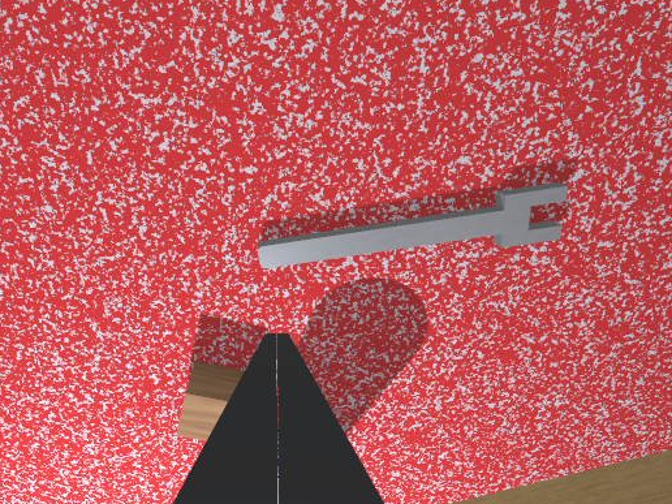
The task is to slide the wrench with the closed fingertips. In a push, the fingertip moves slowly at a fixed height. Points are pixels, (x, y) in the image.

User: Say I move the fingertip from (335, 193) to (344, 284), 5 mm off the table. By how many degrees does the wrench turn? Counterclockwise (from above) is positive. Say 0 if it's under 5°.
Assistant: 22
